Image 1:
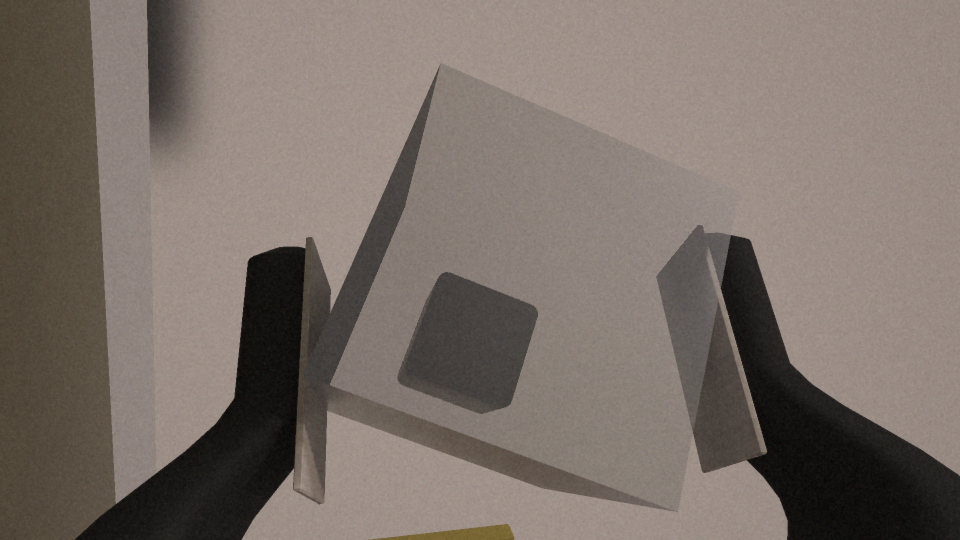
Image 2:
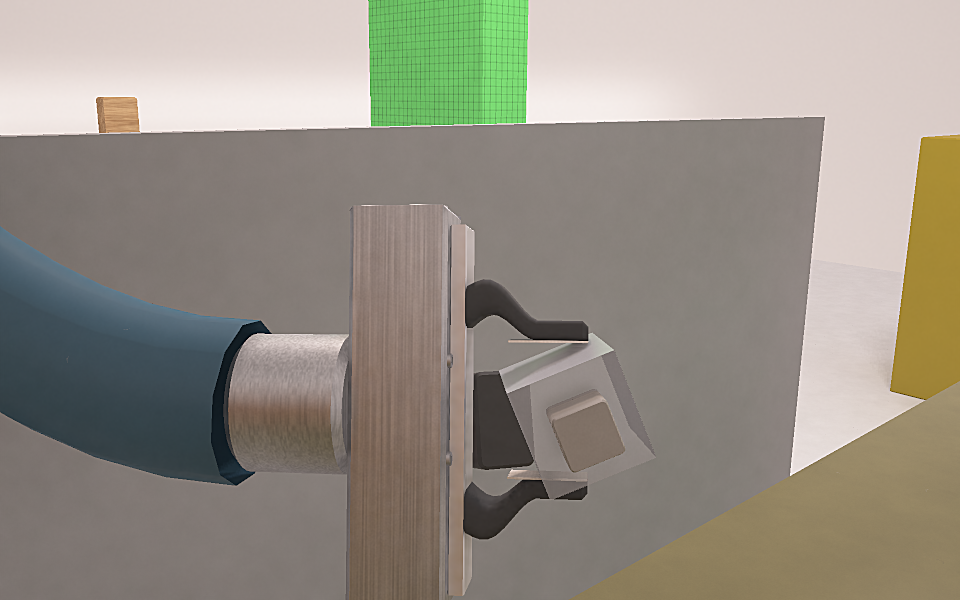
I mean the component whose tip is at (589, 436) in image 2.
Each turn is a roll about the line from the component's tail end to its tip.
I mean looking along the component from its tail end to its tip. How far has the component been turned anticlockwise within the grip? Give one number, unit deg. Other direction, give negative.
-23
